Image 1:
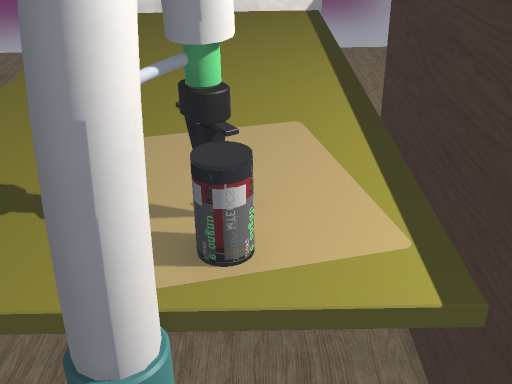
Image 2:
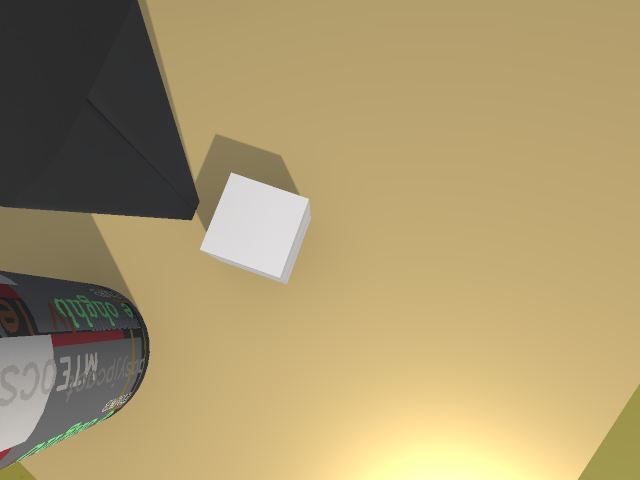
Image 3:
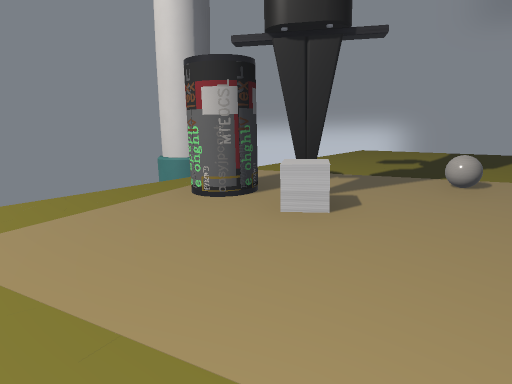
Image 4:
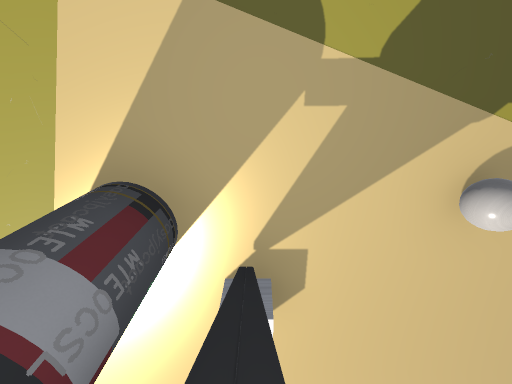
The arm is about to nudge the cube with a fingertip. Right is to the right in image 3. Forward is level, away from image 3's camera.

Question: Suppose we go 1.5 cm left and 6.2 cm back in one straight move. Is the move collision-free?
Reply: No.
